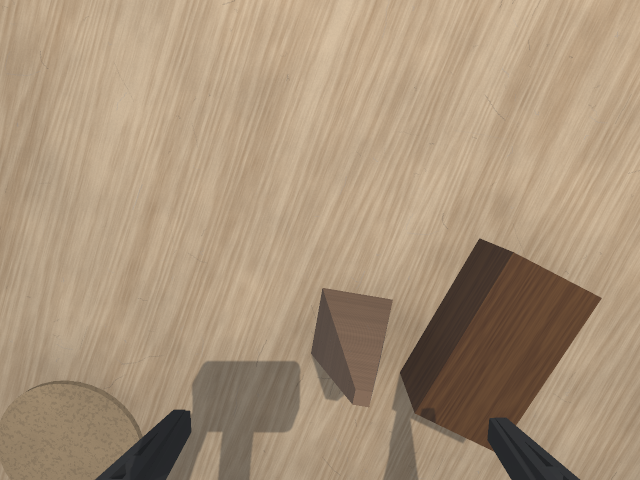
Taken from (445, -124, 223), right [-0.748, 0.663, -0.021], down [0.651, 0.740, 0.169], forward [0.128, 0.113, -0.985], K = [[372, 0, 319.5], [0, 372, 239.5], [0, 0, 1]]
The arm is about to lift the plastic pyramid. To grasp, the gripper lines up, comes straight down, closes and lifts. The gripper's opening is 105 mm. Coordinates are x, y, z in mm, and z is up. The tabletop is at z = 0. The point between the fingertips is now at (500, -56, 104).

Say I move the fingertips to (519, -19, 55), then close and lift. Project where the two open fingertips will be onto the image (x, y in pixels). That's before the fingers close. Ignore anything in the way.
(251, 429) and (460, 434)

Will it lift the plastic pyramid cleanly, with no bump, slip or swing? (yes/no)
no
